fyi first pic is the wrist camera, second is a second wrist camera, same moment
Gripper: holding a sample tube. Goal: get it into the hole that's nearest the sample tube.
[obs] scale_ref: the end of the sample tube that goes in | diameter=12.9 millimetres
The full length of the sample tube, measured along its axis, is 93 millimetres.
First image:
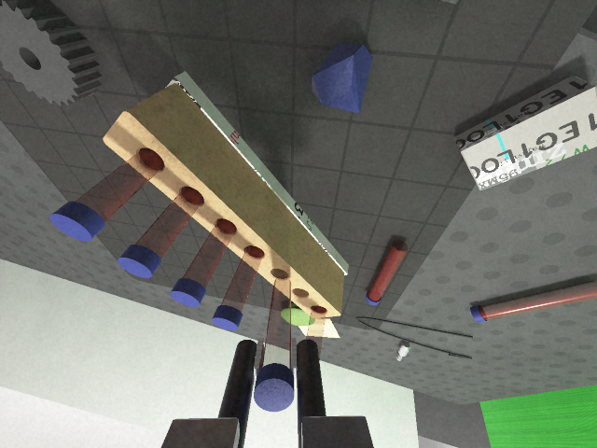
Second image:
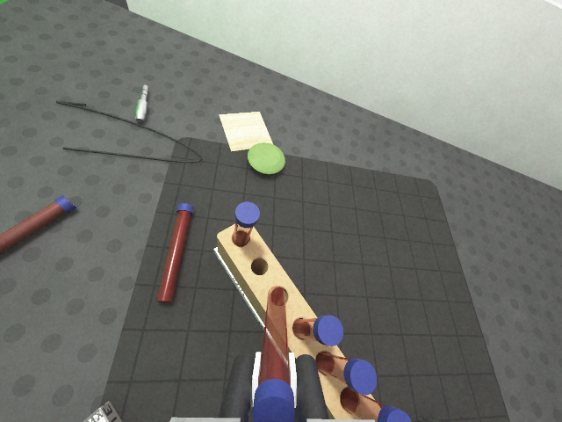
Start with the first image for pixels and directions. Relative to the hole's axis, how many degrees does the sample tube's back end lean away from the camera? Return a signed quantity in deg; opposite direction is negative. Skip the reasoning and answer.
-34

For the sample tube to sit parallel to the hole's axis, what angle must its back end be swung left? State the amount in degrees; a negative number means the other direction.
5

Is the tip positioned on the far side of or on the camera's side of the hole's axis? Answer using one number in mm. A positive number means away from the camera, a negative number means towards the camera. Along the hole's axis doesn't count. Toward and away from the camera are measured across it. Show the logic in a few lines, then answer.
The first image: tip at (282, 283), hole at (279, 274)
The second image: tip at (276, 293), hole at (280, 296)
Let g be the gap along the axis, d the offset away from the first image's camera, and s the offset to the right in the first image
s ≈ 4.4 mm
In the first image it looks 5.3 mm out along the axis: 0.86 g + 0.52 d - 0.01 s = 5.3
In the second image it looks -2.8 mm across the axis (down is positive): -0.83 d - 0.55 s = -2.8
Solving: g = 5.9 mm, d = 0.5 mm
So: 0.5
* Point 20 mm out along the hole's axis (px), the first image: (271, 298)
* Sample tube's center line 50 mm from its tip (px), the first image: (279, 325)
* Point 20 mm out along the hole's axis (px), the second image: (286, 293)
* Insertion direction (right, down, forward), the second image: [-0.24, 0.42, 0.88]
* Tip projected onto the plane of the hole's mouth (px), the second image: (274, 294)
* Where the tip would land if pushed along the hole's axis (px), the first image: (284, 276)
